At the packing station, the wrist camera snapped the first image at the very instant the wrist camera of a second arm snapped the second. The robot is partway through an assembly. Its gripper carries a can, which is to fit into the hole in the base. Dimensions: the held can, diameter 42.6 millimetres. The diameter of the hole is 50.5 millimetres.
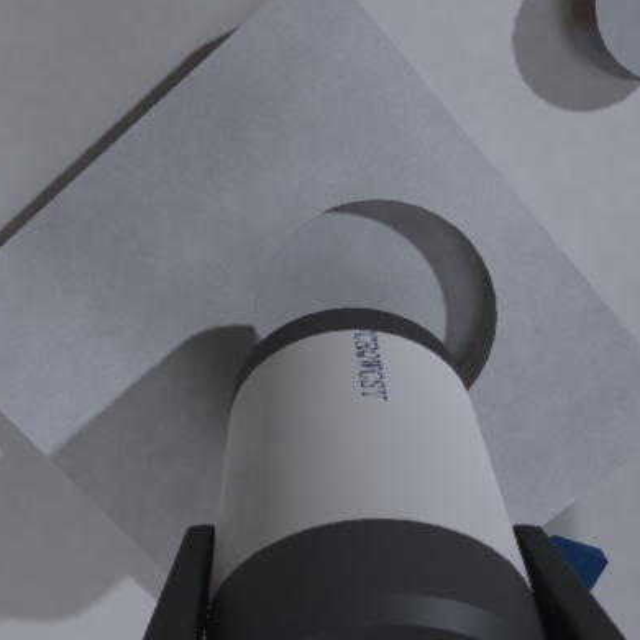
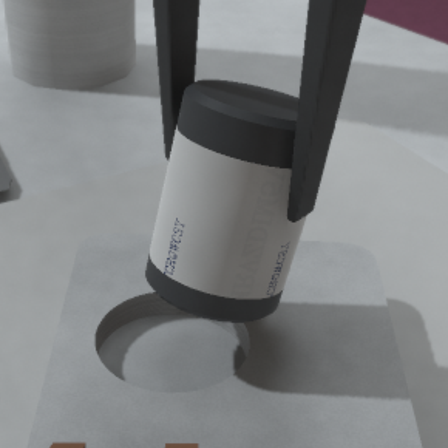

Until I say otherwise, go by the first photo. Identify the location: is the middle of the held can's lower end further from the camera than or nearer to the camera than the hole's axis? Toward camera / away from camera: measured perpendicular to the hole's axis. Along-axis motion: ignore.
further

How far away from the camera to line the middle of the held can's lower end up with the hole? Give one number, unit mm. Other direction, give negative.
-7.9

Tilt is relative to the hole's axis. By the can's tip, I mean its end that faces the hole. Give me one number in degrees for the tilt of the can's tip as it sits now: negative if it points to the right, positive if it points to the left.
-4°

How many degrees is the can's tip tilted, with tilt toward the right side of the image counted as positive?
4°

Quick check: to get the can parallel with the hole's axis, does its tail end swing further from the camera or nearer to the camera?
nearer

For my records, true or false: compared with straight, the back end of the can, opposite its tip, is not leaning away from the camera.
False
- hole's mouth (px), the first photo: (375, 320)
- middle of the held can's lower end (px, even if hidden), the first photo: (347, 398)
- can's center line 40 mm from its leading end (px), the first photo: (365, 585)
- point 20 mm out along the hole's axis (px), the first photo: (386, 352)
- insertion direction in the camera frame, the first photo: [0.00, -0.19, 0.98]
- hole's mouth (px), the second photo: (172, 338)
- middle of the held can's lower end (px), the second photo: (210, 291)
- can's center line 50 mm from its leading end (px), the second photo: (252, 133)
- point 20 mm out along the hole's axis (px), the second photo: (173, 289)
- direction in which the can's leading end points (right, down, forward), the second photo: [-0.20, 0.84, 0.50]
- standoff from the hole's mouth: 17.4 mm
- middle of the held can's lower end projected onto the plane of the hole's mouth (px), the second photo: (208, 333)
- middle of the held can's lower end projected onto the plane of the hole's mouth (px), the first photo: (341, 365)

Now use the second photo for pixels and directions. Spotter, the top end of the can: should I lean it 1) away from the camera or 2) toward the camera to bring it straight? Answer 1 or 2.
2

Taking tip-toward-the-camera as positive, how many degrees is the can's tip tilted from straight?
12 degrees
